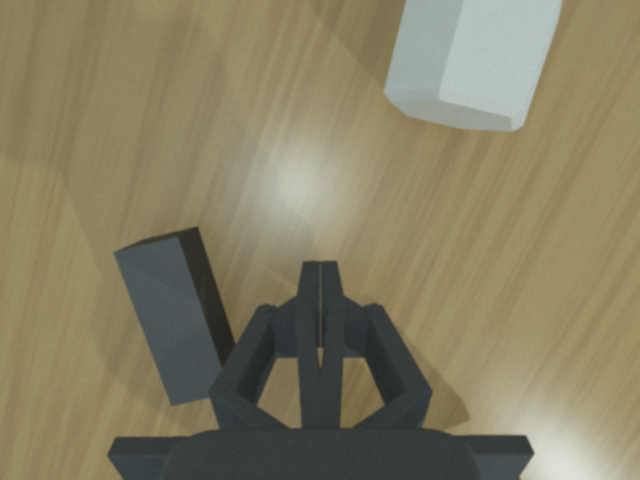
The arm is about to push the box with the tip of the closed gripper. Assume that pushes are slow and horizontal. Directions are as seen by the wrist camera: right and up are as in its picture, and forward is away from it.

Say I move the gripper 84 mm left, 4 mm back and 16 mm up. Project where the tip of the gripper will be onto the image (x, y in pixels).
[147, 247]

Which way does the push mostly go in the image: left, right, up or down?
left

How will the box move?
It slides, and turns counterclockwise by about 45° (seen from above).

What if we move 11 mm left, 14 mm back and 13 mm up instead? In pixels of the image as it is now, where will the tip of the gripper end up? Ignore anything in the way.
[295, 253]
